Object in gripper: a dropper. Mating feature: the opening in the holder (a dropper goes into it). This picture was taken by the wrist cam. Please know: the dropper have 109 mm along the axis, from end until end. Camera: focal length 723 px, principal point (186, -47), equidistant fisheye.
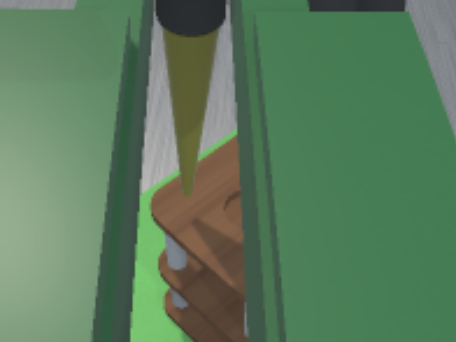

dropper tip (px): (187, 193)
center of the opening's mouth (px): (249, 208)
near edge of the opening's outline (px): (251, 229)
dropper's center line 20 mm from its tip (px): (188, 127)
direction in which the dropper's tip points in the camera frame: [-0.01, 0.88, 0.47]
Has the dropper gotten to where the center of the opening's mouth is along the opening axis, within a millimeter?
no
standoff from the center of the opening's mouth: 7 mm
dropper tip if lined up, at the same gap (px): (250, 189)
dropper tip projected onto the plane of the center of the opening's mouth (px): (188, 211)
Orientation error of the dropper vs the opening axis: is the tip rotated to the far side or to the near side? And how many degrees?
5.0° to the near side
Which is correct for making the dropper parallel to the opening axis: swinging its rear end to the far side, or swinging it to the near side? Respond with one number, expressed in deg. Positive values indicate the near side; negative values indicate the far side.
+5.0
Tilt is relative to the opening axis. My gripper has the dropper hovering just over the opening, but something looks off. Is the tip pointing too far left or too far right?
Too far left.
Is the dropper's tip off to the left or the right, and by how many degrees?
The left, 3.2°
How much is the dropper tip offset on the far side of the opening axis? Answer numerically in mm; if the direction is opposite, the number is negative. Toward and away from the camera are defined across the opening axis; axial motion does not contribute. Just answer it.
-1
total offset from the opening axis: 14 mm
